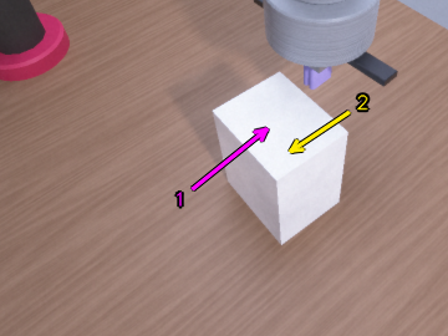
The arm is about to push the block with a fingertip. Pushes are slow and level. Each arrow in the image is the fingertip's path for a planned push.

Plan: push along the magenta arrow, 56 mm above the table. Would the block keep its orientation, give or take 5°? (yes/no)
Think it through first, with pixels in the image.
The push goes from [193, 188] to [266, 129].
In the image, it goes mostly right.
The center of mass is at [280, 159]. Projected to the push's height, it's at [280, 152].
The push's line passes above the center of mass.
Pushing right, above the center of mass, turns it clockwise.
Answer: no
